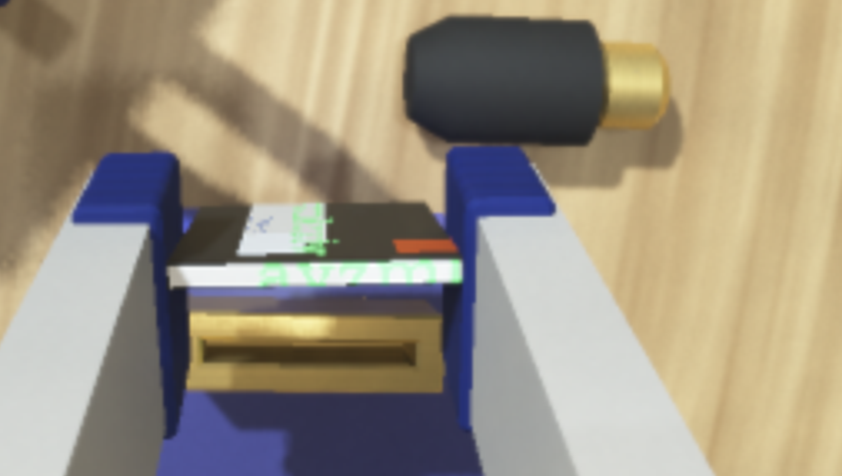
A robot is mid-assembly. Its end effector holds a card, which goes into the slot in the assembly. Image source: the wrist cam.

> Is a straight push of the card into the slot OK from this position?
No. Tilt the card's rear end 2.9° right and 5.2° up in the image, pivoting on its leading end. Roll it 2.8° clockwise, as seen from its rear end. Move the card 16 mm down in the image. Then guide it straight in.
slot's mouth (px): [309, 353]
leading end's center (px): [313, 213]
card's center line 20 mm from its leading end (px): [314, 247]
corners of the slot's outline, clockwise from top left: [202, 340], [416, 344], [416, 366], [202, 362]
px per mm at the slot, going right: 8.8
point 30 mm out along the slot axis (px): [326, 414]
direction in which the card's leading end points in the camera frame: [-0.04, -0.18, 0.98]
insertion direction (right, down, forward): [-0.09, -0.09, 0.99]
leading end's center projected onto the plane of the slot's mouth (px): [310, 209]
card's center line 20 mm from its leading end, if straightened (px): [325, 227]
